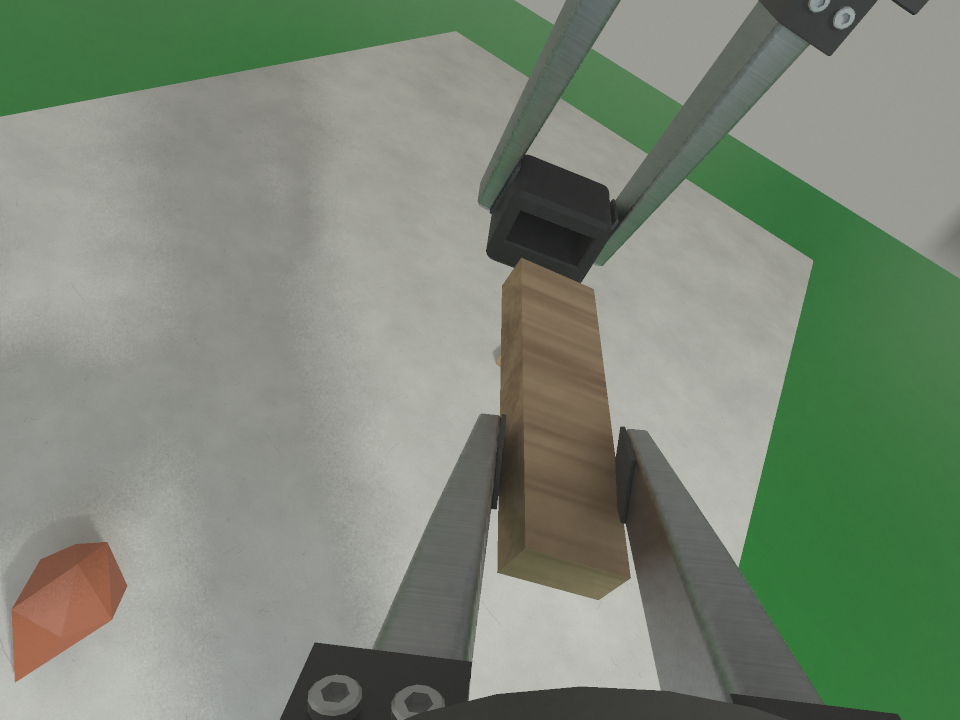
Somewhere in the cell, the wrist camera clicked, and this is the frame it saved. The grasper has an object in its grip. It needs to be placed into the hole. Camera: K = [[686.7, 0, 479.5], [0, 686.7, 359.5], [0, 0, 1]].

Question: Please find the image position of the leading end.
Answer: (547, 287)

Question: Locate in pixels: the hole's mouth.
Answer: (549, 240)

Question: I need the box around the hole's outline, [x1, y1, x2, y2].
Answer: [505, 211, 593, 267]

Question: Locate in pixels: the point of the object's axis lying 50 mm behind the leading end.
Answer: (555, 420)

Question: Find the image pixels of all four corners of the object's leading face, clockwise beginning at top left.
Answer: (521, 257), (593, 289), (572, 315), (501, 285)

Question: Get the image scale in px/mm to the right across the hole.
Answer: 3.2

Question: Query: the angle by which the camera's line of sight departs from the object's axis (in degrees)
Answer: 40°

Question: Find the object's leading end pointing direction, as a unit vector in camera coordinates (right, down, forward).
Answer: [0.03, -0.72, 0.70]

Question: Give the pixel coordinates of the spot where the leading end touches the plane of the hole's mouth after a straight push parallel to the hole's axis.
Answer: (549, 247)

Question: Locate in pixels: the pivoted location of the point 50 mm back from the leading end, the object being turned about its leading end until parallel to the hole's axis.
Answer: (542, 417)

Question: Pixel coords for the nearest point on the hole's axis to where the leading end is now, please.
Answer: (547, 280)

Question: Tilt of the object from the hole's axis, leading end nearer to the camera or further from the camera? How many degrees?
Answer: Nearer, 1°

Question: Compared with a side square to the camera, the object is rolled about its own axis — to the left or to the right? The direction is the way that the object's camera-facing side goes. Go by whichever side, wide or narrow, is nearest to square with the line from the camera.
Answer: Right

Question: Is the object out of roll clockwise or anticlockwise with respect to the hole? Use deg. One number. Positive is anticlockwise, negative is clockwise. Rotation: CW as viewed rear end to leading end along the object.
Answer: -6

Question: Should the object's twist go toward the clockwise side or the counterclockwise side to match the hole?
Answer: counterclockwise

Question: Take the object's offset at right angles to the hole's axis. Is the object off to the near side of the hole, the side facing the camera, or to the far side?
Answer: far

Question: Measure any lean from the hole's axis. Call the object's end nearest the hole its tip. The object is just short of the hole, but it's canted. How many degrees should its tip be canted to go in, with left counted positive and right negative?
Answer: -4°

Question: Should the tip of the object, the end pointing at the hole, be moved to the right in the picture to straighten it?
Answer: Yes

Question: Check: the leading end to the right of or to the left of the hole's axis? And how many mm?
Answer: Right, 0.2 mm

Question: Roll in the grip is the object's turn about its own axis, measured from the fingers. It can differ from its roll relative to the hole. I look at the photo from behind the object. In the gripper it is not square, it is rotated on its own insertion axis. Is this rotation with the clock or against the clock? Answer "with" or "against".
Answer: with

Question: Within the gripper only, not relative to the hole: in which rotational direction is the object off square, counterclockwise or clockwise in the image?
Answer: Clockwise
